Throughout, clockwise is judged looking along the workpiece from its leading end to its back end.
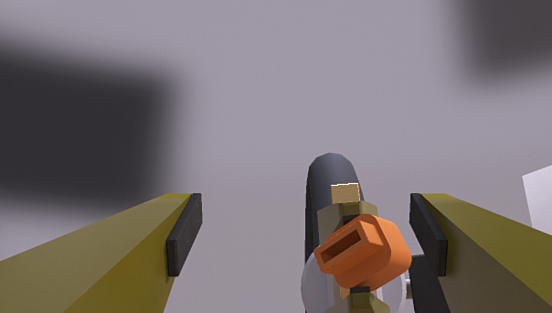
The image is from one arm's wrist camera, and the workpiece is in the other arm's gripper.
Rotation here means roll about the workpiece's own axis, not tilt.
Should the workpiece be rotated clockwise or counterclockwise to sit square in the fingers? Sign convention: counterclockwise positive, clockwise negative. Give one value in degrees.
-20
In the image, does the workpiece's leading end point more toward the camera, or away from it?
toward
